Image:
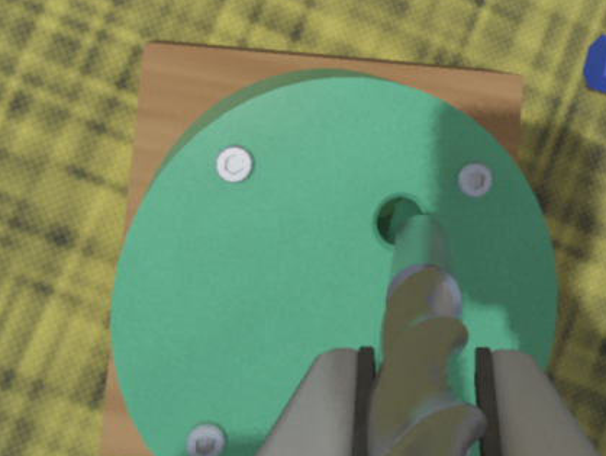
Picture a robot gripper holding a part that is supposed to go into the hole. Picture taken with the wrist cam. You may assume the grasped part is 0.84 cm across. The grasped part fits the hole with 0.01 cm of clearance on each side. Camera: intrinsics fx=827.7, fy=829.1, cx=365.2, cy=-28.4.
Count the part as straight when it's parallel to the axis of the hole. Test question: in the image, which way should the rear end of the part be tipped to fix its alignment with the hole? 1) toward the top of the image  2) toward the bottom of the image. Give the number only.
2

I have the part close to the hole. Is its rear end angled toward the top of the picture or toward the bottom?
Top

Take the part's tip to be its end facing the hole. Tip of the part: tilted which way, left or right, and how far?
13° to the right

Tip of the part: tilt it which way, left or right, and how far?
13° to the left

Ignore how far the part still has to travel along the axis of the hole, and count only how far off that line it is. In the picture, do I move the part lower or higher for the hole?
Move it lower in the picture.
